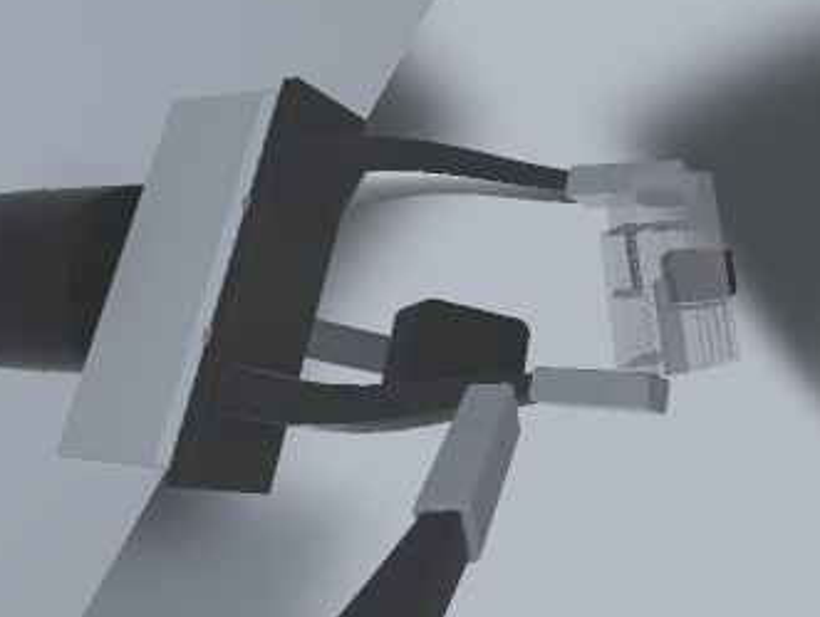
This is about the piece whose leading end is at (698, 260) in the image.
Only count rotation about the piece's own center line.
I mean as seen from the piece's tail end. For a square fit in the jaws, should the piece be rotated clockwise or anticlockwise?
anticlockwise
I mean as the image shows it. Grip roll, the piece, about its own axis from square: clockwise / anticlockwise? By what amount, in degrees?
anticlockwise, 17°
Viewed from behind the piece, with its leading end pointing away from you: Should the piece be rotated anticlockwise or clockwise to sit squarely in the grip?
anticlockwise
